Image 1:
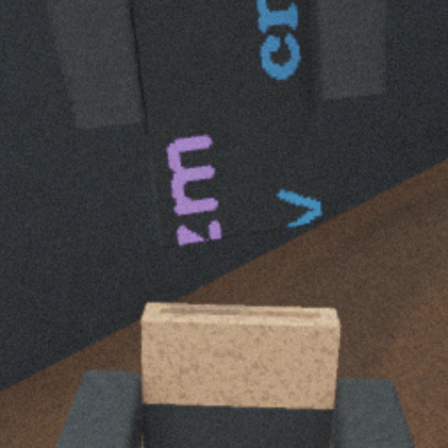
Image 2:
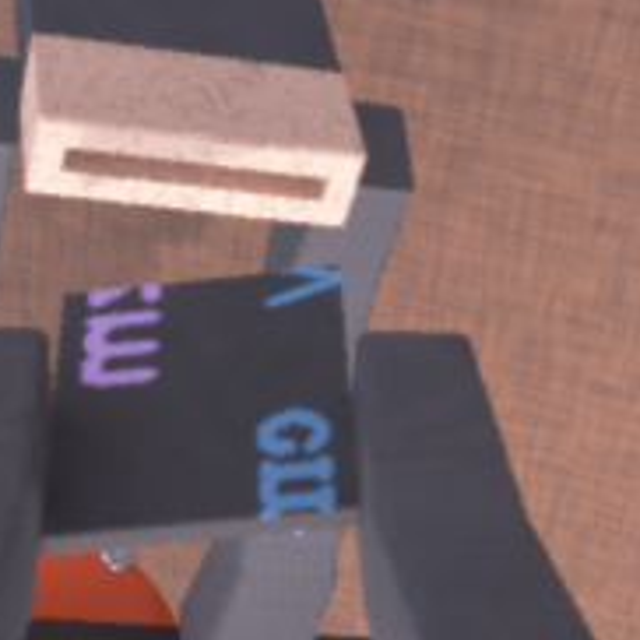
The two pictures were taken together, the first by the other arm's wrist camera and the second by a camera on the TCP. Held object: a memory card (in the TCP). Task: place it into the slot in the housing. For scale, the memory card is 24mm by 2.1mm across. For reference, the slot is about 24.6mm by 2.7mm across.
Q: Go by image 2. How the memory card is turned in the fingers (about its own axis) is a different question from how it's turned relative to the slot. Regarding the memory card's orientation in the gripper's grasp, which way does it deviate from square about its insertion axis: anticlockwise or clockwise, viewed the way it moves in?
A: Anticlockwise

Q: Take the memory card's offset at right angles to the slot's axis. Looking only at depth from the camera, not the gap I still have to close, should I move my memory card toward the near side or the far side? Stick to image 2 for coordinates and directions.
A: Toward the near side.

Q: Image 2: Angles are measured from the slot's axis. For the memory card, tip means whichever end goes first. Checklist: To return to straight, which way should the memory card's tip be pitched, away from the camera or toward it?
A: The tip should be pitched 5° toward the camera.

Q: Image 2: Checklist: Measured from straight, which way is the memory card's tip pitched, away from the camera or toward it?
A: The tip is pitched 5° away from the camera.

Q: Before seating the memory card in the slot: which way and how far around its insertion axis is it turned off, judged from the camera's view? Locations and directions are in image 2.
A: counterclockwise 19°

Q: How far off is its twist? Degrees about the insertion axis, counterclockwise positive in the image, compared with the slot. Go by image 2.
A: +19

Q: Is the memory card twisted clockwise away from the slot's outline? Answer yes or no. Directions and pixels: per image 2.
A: No

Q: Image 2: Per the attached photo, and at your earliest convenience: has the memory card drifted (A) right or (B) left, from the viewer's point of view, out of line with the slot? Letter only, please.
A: B

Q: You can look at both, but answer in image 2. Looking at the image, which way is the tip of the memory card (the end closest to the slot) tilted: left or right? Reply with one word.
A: right
